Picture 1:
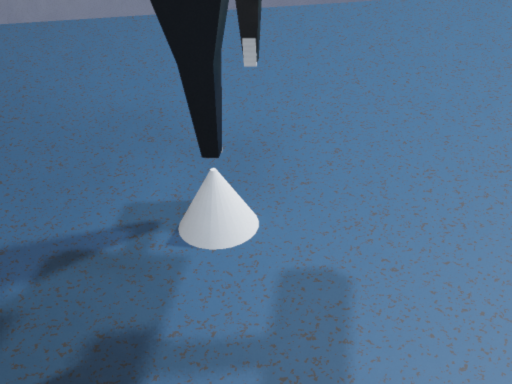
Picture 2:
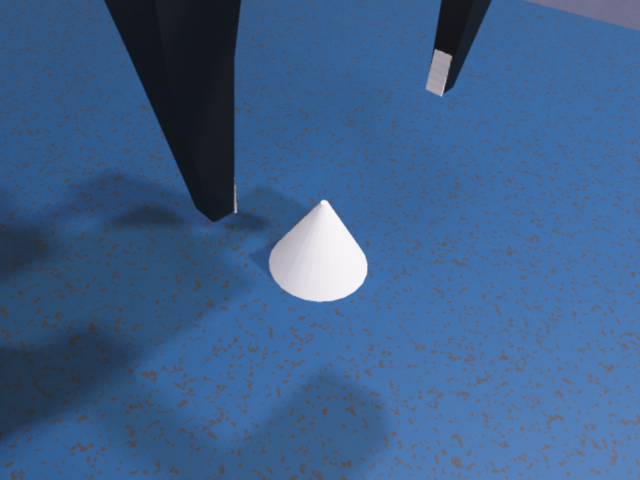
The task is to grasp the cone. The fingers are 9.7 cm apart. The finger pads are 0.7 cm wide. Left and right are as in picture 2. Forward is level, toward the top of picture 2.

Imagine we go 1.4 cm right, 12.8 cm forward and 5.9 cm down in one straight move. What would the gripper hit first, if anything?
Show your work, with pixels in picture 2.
Path of the gripper's tip: (347, 140) to (351, 103)
Height above the table: 8.0 cm to 2.1 cm
Nothing is in the way.
Answer: Nothing
